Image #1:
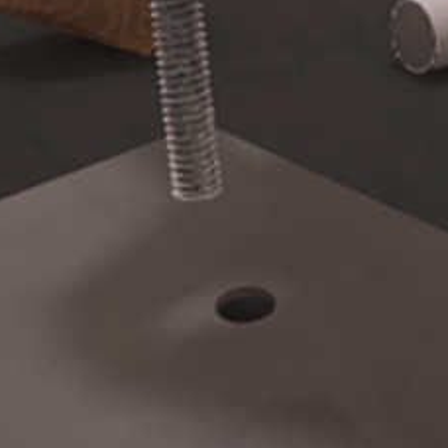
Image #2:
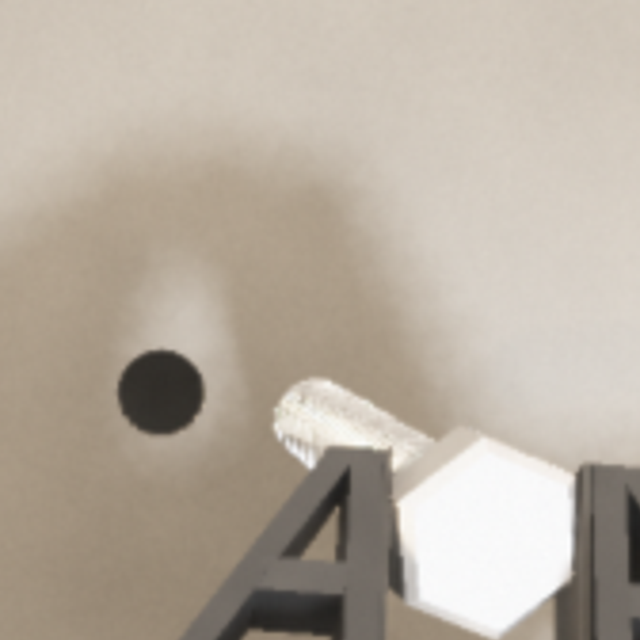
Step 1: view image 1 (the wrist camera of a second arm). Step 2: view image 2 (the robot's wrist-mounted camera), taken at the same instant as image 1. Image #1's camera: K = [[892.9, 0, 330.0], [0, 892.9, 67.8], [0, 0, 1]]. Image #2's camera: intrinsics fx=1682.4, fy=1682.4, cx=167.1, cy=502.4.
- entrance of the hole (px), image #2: [161, 393]
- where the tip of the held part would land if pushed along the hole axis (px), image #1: [203, 259]
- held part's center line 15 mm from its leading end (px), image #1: [187, 101]
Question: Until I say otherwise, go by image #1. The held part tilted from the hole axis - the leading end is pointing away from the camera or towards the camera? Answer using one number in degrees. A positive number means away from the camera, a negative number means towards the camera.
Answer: -9
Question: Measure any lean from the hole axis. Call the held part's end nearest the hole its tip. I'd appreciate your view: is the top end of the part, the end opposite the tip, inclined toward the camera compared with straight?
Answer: No
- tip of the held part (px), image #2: [313, 418]
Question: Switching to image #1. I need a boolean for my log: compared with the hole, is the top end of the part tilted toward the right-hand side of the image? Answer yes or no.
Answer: no
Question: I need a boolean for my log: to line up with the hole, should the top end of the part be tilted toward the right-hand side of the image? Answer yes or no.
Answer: yes
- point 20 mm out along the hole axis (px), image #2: [163, 419]
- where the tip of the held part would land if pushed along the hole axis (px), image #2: [301, 402]
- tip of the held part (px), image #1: [197, 193]
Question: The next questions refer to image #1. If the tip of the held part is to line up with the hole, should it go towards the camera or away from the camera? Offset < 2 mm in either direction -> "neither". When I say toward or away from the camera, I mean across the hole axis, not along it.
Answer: towards
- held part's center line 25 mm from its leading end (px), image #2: [387, 469]
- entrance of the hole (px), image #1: [245, 304]
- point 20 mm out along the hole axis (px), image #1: [237, 186]
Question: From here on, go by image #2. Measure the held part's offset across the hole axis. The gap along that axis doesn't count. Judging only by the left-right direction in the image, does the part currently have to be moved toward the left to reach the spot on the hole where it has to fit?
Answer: Yes
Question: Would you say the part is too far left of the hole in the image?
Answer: No
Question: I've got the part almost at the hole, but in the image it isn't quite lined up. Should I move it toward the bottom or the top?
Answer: top
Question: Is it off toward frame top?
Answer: No
